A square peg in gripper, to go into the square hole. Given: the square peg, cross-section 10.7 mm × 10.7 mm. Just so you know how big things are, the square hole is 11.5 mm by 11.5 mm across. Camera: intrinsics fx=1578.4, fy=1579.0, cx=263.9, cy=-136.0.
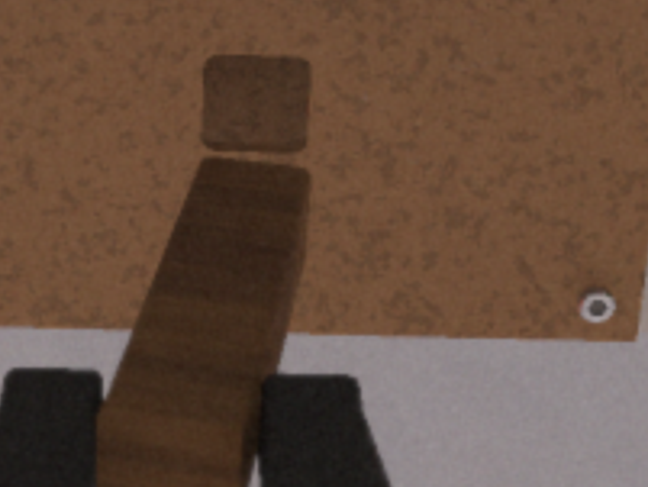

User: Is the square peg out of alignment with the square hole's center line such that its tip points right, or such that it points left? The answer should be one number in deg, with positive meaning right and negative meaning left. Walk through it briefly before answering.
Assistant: Tip at (253, 211)
30 mm back along its center line: (188, 411)
If it were straight, that would be at (260, 414)
The difference has a component of 72.1 px left
At about 12.95 px/mm, that's 72.1 / 12.95 = 5.6 mm
Its rear end leans asin(5.6 / 30) = 11° that way, so its tip points right
Answer: 11

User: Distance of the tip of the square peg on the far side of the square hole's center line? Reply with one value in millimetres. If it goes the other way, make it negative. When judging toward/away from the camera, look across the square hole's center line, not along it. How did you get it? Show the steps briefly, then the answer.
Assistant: Tip at (253, 211), square hole at (256, 104)
Gap along the axis ≈ 20.9 mm
Pushed straight in, it lands at (249, 109)
Its miss has a component of 4.8 px away from the camera
Scale that way ≈ 8.36 px/mm
Offset = 4.8 / 8.36 = 0.6 mm
Answer: 0.6

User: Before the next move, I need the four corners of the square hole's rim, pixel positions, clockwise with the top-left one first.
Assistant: (204, 53), (312, 57), (306, 153), (200, 150)

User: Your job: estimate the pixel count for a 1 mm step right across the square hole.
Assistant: 9.3

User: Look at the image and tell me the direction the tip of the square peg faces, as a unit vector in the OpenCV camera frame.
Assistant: [0.16, -0.31, 0.94]
